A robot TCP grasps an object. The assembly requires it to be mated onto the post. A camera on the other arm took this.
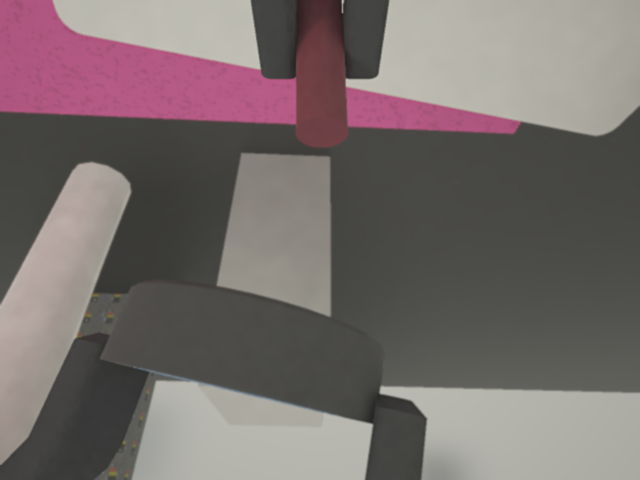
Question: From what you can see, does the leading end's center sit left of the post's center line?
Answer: Yes

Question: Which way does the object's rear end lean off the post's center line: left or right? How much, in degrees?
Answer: Left, 14 degrees

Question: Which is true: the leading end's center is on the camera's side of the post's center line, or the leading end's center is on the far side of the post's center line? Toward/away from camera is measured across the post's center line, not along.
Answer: Far side

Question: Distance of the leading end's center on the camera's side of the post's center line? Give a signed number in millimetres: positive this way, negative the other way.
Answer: -13.0

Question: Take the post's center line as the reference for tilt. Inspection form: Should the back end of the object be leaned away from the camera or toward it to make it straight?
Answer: The back end should be leaned 4° away from the camera.

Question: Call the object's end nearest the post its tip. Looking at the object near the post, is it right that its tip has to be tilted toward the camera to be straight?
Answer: Yes
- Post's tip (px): [322, 132]
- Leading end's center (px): [260, 325]
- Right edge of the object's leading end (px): [382, 353]
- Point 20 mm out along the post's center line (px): [324, 232]
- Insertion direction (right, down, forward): [-0.02, -0.94, 0.34]
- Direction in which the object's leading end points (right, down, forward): [0.21, -0.89, 0.40]
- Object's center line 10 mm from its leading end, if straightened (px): [258, 381]
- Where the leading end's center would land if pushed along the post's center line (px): [266, 167]
